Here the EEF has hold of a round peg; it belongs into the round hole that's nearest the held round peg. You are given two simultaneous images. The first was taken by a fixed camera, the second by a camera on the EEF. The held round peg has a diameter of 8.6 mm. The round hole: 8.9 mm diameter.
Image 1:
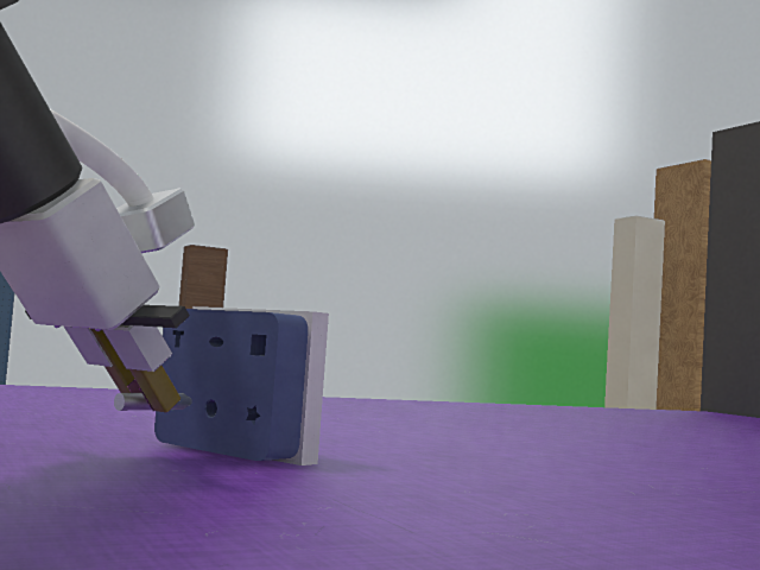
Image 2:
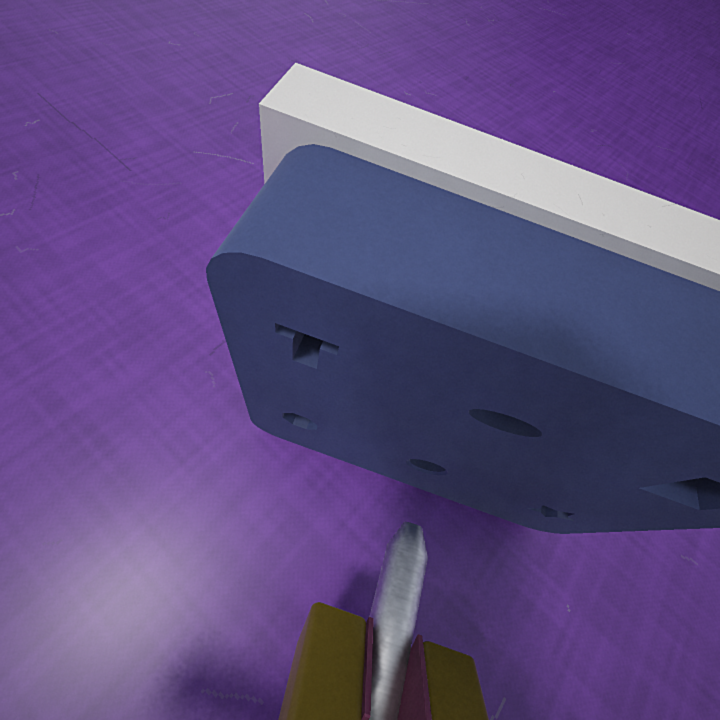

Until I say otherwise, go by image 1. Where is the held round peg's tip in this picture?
(189, 401)

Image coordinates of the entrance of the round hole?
(210, 408)

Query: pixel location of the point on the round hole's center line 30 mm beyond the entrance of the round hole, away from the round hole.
(166, 409)

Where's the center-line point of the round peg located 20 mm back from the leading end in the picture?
(159, 401)

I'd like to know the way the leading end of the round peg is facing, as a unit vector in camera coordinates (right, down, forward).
[0.61, 0.10, 0.78]

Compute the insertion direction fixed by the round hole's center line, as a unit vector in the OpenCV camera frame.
[0.61, 0.10, 0.78]

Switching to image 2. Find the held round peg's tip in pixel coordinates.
(412, 524)

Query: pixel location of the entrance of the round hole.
(426, 467)

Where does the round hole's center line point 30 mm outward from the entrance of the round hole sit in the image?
(395, 610)

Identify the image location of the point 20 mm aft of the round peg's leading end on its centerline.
(388, 636)

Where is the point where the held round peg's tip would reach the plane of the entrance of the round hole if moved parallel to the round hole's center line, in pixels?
(426, 462)

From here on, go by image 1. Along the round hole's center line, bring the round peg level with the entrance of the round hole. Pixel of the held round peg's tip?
(209, 401)

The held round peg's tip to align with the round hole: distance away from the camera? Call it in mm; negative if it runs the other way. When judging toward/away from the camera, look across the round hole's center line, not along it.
-1.0

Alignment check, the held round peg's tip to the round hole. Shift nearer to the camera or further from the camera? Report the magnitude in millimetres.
1.0 mm nearer
